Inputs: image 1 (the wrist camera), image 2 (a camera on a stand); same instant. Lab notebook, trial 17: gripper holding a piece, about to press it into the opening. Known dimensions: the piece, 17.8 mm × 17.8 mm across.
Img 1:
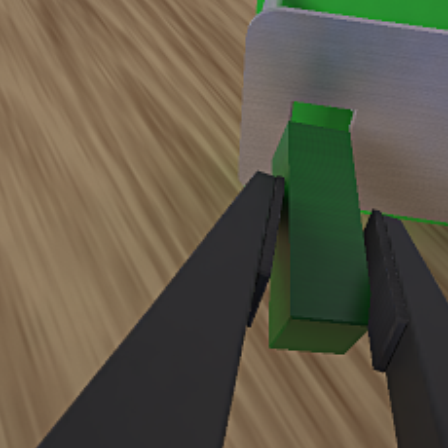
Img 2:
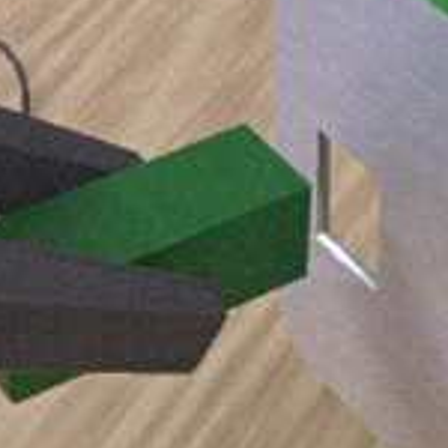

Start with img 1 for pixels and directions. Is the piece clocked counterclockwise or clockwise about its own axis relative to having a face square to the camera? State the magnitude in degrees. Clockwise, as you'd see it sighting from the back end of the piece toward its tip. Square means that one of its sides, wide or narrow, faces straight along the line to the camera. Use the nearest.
19° clockwise
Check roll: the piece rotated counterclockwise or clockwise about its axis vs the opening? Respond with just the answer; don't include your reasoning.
clockwise
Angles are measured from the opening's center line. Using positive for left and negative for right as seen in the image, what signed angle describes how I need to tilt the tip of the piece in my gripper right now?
-7°
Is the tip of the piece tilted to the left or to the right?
The tip is tilted to the left.
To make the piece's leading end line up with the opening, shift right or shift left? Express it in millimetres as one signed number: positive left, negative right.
-2.5
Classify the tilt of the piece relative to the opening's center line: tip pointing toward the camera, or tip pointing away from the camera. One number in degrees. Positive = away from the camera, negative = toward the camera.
-4
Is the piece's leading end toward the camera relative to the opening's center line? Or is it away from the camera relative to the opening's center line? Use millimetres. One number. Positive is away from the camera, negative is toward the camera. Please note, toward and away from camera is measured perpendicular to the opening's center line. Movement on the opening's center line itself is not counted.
-3.5
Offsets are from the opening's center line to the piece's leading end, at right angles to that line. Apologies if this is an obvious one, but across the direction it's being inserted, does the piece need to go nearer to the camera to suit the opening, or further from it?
further
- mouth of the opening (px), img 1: (319, 128)
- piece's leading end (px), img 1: (309, 145)
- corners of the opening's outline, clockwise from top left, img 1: (293, 102), (354, 111), (343, 152), (287, 144)
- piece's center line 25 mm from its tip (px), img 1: (313, 224)
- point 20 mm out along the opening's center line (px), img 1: (315, 180)
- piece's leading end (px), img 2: (278, 199)
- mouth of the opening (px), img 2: (346, 209)
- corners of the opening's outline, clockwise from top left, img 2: (319, 133), (377, 182), (374, 286), (319, 234)
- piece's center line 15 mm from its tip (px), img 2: (195, 233)
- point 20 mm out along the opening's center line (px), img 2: (230, 241)
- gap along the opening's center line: 10.5 mm
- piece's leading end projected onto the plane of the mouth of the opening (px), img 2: (338, 183)
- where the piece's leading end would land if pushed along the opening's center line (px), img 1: (312, 119)
